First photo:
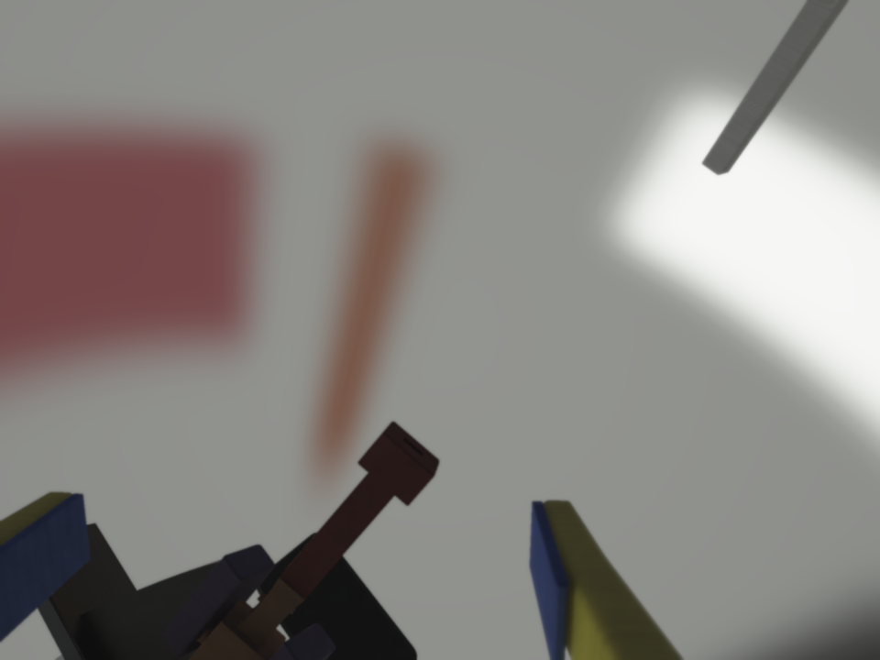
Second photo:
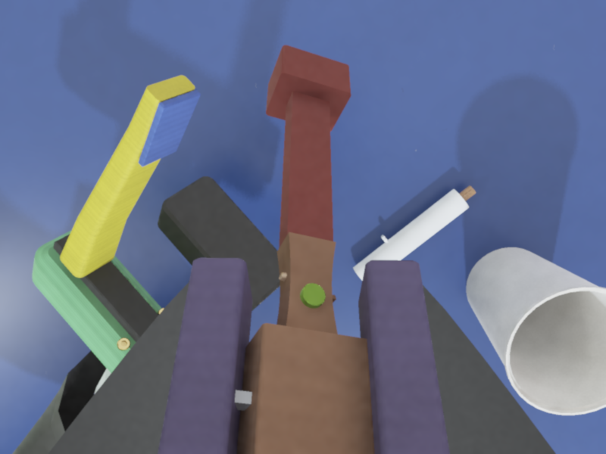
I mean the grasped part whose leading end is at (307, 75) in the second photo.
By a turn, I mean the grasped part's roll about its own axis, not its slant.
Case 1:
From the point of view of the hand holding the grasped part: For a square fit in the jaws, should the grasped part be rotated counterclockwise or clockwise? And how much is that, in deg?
counterclockwise, 20°
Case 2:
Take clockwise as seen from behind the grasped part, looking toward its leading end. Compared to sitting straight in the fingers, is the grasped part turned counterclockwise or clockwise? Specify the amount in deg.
clockwise, 20°
